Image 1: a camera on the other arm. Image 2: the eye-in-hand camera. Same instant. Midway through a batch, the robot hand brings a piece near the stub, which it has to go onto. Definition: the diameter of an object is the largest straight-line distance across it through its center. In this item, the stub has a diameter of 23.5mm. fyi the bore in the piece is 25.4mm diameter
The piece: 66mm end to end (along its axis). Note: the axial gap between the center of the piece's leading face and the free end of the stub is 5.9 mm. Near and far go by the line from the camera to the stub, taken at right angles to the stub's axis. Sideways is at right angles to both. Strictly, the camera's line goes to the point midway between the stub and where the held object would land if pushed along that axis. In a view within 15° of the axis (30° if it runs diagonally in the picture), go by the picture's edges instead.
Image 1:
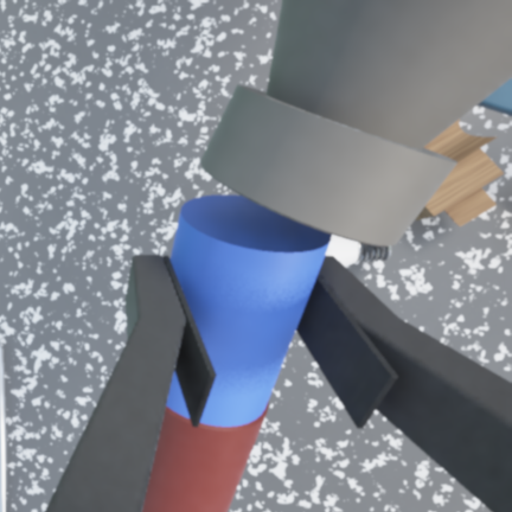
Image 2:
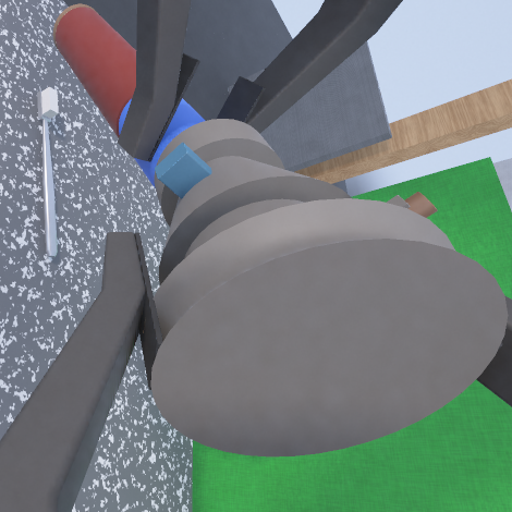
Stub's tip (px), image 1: [252, 220]
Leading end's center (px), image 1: [292, 198]
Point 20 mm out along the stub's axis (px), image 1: [289, 95]
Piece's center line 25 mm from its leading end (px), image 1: [398, 23]
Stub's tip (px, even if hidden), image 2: [198, 177]
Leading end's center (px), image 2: [210, 172]
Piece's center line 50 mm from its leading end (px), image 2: [277, 299]
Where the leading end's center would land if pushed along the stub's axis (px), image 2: [200, 161]
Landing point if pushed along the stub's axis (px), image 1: [280, 232]

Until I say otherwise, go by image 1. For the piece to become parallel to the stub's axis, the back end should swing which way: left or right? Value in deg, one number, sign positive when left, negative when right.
+12.6

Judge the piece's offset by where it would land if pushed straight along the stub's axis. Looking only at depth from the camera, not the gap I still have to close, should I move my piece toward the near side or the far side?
Toward the far side.

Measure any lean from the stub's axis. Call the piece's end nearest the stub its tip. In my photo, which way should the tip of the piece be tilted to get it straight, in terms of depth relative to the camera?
Away from the camera

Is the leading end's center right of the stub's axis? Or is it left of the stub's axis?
Right

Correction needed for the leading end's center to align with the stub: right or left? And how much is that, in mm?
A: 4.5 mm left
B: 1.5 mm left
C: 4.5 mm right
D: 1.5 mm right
A

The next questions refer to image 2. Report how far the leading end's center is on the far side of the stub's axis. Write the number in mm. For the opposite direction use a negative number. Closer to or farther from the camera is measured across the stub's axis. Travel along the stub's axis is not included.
-4.3

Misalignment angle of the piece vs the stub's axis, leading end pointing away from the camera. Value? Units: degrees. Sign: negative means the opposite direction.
+13.2
